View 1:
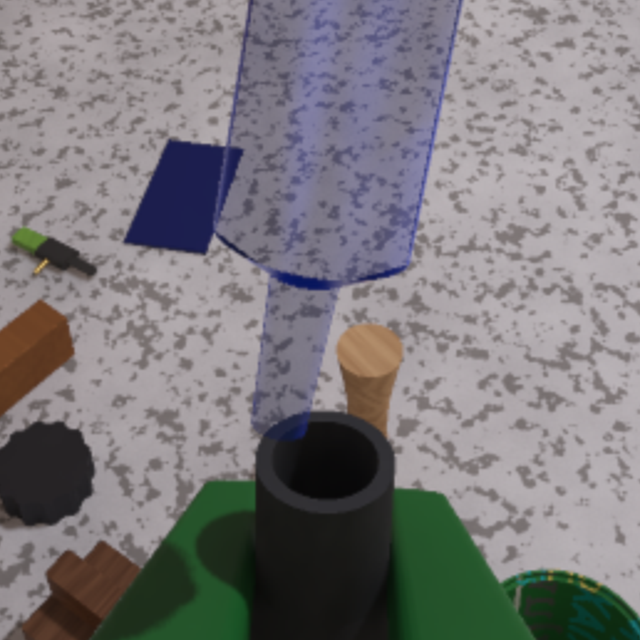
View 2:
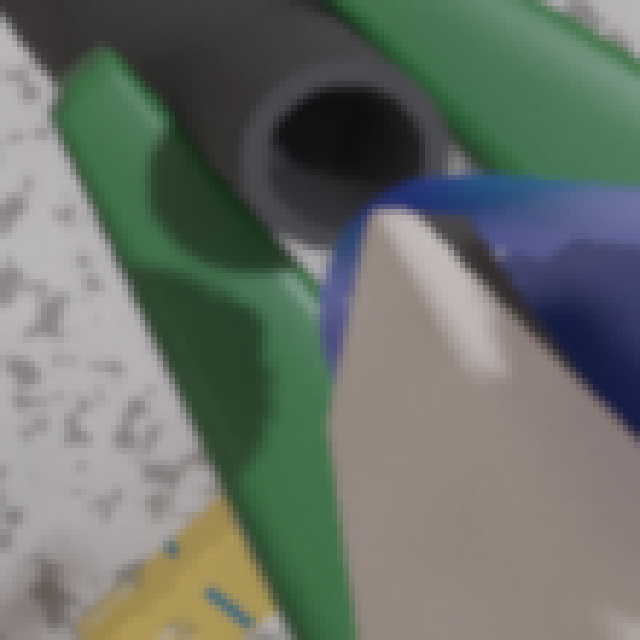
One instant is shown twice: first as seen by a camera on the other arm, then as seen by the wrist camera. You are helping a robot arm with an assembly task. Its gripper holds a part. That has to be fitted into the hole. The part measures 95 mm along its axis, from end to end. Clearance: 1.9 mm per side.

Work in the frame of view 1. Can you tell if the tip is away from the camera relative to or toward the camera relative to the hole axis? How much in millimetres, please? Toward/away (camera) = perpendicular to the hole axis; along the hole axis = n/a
Toward, 4.5 mm

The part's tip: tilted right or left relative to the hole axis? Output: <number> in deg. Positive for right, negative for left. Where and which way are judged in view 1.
-9

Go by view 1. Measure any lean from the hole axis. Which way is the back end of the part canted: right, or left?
It's canted right.

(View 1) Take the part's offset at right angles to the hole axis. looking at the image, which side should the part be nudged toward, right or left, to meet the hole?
right

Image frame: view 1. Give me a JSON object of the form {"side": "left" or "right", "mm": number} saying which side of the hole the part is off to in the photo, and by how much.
{"side": "left", "mm": 4.0}

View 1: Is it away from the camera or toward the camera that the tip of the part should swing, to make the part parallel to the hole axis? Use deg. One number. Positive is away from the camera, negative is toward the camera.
14

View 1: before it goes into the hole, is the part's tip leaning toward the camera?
yes
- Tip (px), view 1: [278, 425]
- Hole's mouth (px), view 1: [325, 458]
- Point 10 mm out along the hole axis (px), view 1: [328, 370]
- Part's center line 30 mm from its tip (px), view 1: [343, 68]
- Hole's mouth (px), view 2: [345, 158]
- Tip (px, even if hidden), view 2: [388, 299]
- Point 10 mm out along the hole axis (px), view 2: [402, 211]
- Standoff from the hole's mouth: 7.9 mm
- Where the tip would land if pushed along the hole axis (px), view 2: [343, 253]
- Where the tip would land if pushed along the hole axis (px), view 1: [277, 497]

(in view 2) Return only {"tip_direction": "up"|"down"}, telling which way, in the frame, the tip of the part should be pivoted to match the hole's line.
{"tip_direction": "up"}

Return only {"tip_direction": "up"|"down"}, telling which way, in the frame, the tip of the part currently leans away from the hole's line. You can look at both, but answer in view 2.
{"tip_direction": "down"}
